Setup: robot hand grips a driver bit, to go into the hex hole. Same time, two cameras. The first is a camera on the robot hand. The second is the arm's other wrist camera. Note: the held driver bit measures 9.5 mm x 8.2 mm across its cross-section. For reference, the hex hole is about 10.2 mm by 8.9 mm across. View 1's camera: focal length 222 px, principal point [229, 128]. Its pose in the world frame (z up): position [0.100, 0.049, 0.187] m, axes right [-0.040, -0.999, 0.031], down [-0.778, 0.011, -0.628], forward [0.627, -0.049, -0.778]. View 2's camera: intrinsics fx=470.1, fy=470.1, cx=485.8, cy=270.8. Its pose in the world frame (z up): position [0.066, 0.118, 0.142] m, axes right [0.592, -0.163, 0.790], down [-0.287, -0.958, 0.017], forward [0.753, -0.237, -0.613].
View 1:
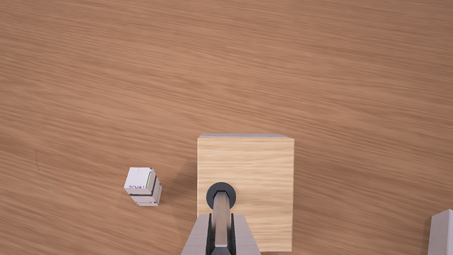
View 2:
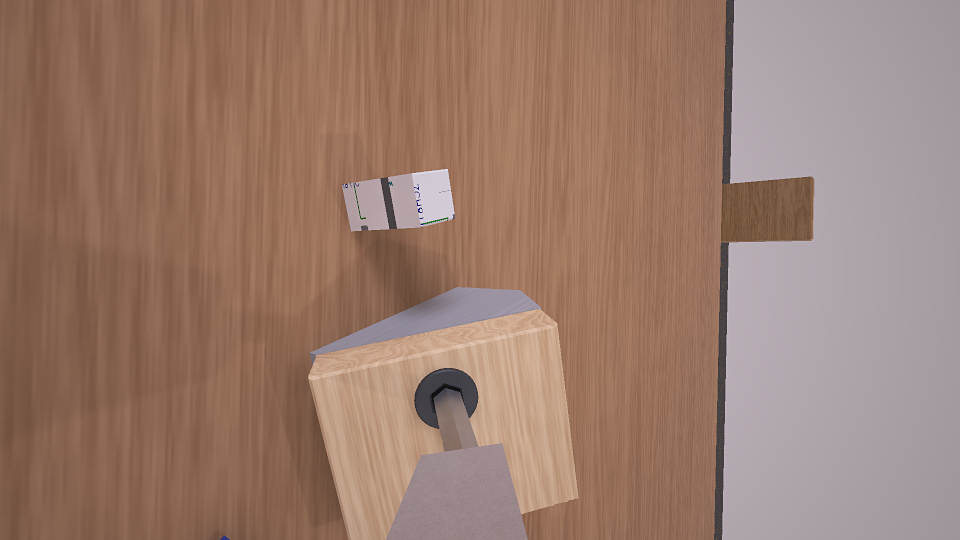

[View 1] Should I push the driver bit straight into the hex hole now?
Yes. It's lined up and straight, so guide it straight in.
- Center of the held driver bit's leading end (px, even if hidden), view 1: [221, 197]
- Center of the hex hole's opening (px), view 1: [221, 197]
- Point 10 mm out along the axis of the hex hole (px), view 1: [221, 203]
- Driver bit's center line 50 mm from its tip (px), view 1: [221, 238]
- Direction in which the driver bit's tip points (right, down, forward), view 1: [-0.03, -0.04, 1.00]
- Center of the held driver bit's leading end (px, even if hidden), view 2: [447, 401]
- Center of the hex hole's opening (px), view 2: [447, 400]
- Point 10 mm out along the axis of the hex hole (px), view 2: [451, 416]
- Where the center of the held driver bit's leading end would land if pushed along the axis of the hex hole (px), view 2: [447, 401]
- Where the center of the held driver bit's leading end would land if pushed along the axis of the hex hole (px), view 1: [221, 197]
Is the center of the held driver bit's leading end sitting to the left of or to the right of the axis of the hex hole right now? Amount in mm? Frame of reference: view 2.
Right, 0.1 mm
